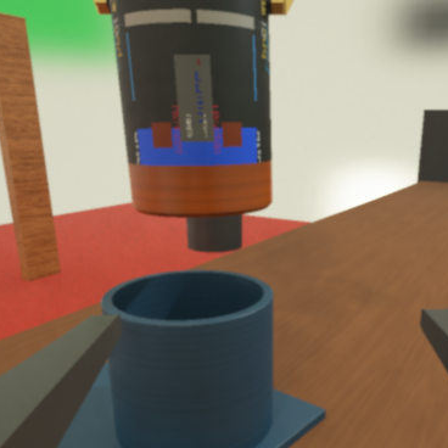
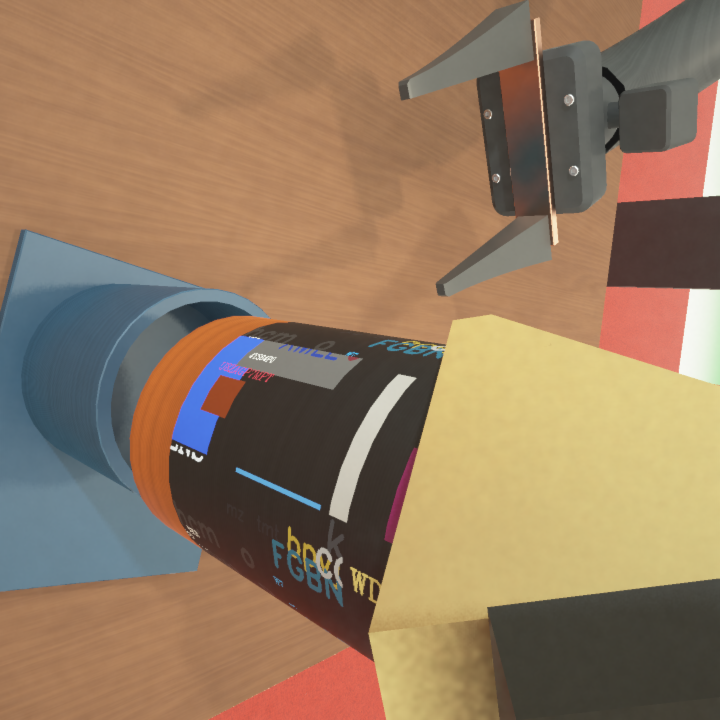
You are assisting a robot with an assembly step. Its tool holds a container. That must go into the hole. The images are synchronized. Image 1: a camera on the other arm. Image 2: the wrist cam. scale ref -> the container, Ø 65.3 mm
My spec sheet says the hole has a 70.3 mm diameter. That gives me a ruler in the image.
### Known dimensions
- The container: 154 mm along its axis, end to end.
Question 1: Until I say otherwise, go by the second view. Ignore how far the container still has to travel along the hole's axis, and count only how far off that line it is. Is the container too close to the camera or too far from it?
Too close

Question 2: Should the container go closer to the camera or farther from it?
Farther

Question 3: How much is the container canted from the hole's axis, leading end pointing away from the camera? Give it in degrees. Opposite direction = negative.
-1

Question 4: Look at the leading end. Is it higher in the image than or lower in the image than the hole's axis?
lower

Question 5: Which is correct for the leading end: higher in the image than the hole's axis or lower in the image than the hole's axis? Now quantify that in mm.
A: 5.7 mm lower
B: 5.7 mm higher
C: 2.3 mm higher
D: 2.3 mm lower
A
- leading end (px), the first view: (204, 206)
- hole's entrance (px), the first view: (189, 292)
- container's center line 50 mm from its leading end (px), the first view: (197, 93)
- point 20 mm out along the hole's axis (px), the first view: (187, 251)
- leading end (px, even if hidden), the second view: (235, 426)
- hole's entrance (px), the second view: (209, 399)
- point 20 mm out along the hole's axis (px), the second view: (242, 409)
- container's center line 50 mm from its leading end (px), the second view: (359, 471)
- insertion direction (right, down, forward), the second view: [-0.74, -0.12, 0.66]
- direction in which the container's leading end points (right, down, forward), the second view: [-0.74, -0.14, 0.66]
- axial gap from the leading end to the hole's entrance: 38.6 mm
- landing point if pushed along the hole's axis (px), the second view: (169, 404)
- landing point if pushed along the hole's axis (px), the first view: (207, 283)
